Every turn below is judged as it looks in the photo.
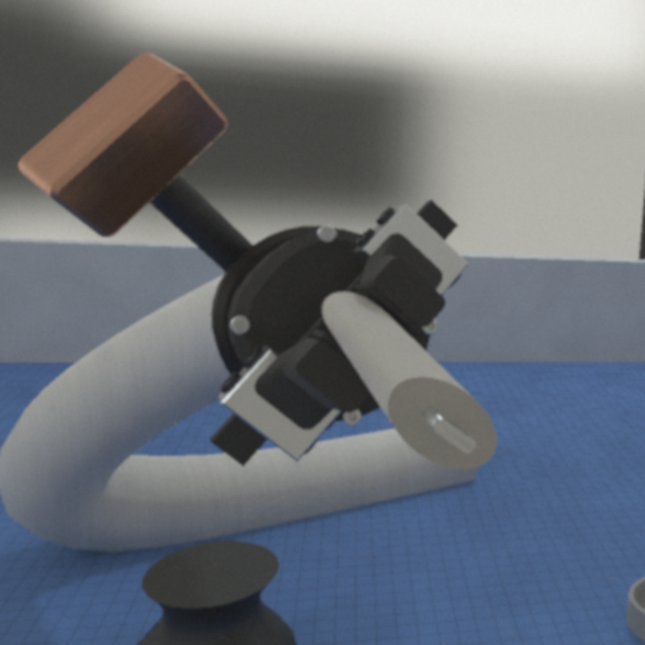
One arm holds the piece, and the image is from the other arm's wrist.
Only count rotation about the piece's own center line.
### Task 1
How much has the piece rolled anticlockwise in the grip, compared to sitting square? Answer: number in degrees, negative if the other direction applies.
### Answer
5.1

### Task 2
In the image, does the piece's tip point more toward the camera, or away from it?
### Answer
toward
